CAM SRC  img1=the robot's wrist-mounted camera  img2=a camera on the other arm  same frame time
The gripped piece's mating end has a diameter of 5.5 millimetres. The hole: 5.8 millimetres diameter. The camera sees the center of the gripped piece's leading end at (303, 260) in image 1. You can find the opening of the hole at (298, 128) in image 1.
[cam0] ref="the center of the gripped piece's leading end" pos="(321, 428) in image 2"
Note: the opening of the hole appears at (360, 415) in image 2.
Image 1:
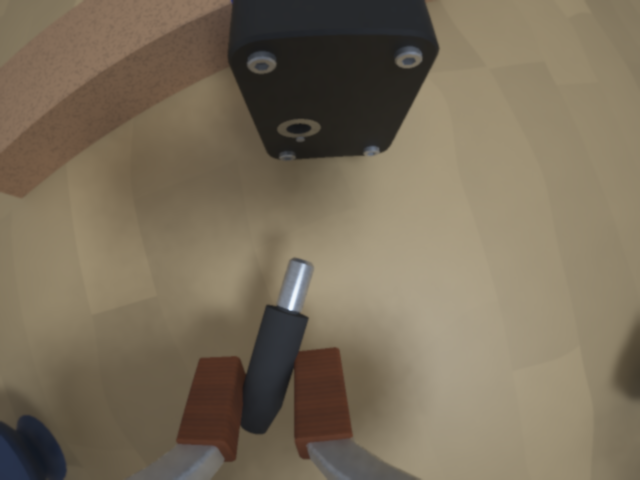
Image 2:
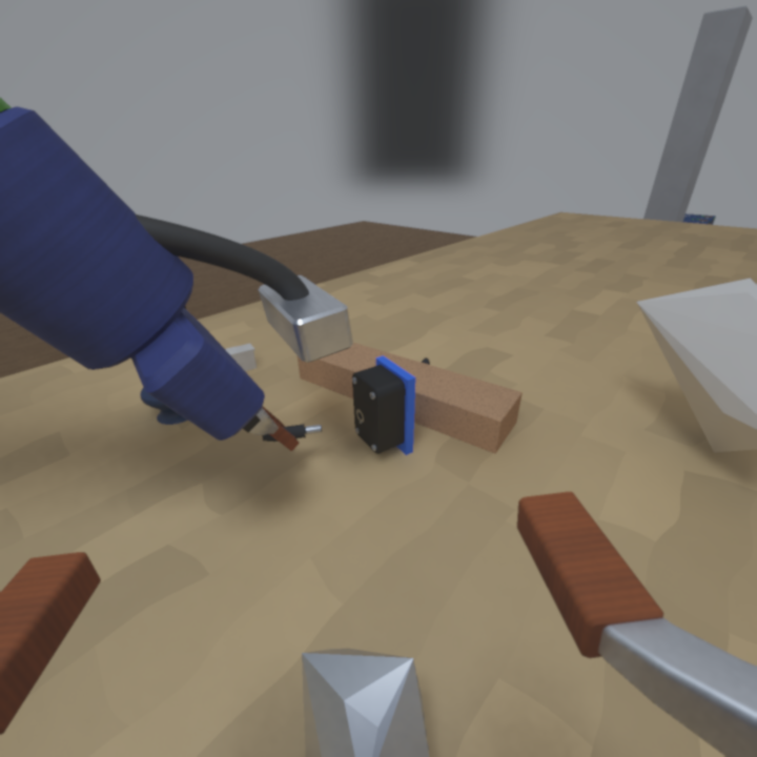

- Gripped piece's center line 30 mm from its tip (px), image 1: (262, 394)
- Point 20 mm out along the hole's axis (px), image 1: (303, 215)
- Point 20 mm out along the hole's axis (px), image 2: (334, 425)
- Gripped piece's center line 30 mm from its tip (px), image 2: (275, 434)
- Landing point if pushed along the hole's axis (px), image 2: (359, 414)
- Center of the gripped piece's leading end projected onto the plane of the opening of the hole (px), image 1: (295, 126)

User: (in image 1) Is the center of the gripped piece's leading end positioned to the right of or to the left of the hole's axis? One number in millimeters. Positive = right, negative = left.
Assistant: -0.7

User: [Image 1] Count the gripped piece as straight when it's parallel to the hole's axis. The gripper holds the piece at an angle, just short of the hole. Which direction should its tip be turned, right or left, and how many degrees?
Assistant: Left, 21 degrees

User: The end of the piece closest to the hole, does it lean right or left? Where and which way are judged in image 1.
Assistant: It leans right.

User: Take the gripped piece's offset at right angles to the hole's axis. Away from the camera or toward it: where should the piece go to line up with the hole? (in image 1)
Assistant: Away from it

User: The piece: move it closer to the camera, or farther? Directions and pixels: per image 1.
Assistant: Farther

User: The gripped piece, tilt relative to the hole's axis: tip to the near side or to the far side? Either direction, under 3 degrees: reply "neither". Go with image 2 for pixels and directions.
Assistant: Near side

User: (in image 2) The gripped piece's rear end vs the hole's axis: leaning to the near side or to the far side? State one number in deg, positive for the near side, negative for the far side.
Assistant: -16
